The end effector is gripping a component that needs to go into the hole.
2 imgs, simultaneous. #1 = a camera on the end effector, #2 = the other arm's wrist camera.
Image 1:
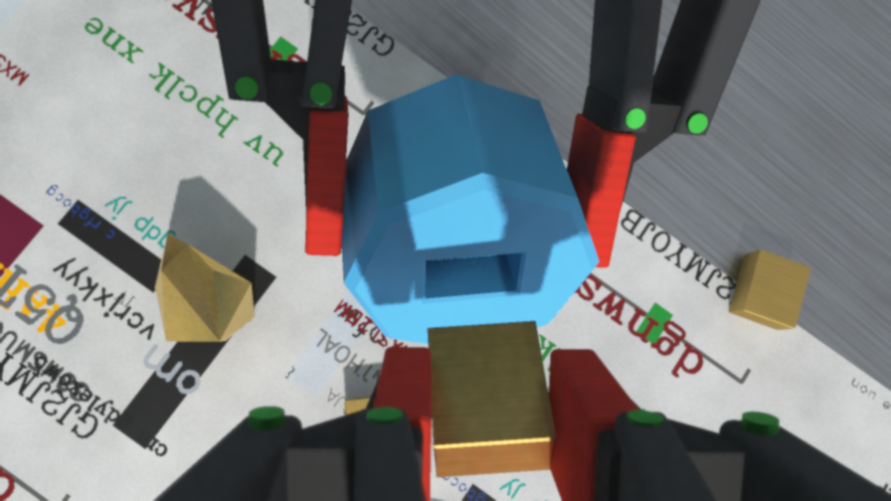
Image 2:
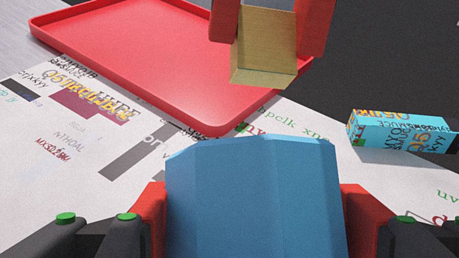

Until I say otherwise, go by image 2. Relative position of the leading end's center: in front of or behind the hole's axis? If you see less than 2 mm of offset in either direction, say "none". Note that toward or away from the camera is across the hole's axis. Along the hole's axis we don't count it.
In front
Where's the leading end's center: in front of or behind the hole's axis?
In front
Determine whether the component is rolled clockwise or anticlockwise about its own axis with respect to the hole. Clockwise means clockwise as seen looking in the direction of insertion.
Anticlockwise
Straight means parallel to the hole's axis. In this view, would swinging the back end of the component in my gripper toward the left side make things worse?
No
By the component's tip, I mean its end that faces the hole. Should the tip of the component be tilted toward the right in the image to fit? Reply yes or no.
yes
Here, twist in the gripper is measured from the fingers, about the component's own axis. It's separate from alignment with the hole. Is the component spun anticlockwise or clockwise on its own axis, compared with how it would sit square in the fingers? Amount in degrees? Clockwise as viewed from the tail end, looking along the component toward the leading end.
4° anticlockwise
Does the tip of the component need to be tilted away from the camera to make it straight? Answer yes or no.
yes
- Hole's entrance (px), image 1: (473, 278)
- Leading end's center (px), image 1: (481, 341)
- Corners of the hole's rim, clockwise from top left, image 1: (426, 262), (522, 254), (516, 293), (425, 301)
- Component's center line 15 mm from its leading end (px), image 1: (488, 410)
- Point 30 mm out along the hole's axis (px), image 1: (498, 392)
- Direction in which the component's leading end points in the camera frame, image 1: [-0.06, -0.75, 0.66]
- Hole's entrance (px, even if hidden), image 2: (253, 152)
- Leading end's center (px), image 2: (262, 79)
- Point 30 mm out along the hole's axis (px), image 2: (248, 71)
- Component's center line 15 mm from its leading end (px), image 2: (262, 40)
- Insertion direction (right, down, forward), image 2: [0.05, 0.96, -0.26]
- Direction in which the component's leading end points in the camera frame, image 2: [-0.02, 0.95, -0.31]
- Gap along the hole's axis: 23.3 mm
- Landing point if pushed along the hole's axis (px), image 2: (267, 147)
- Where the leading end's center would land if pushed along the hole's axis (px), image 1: (462, 254)
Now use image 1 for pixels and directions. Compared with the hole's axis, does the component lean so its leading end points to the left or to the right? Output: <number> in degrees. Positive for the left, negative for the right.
-5
